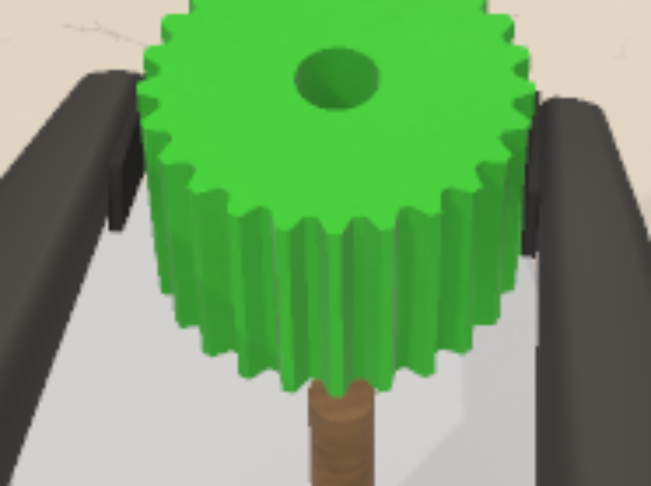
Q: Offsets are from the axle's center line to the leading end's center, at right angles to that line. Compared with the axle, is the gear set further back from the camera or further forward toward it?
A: Further back
